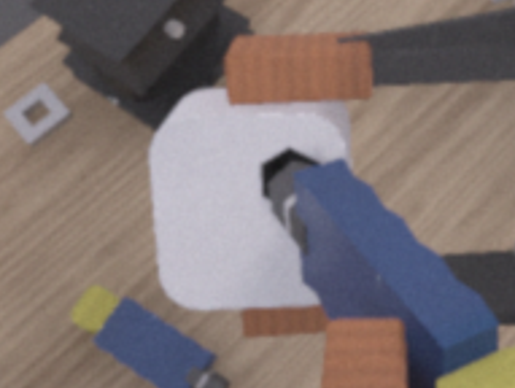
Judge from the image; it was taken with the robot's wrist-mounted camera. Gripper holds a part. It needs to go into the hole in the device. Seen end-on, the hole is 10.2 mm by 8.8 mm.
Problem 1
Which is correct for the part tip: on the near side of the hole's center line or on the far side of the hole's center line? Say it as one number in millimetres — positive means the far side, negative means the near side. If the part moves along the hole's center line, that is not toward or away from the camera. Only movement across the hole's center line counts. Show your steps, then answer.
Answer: Tip at (294, 187), hole at (291, 179)
Gap along the axis ≈ 8.3 mm
Pushed straight in, it lands at (299, 167)
Its miss has a component of 13.4 px to the near side
Scale that way ≈ 5.87 px/mm
Offset = 13.4 / 5.87 = 2.3 mm
Answer: -2.3
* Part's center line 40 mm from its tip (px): (432, 351)
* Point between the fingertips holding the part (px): (481, 365)
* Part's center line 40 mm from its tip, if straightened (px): (259, 331)
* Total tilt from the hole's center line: 30°
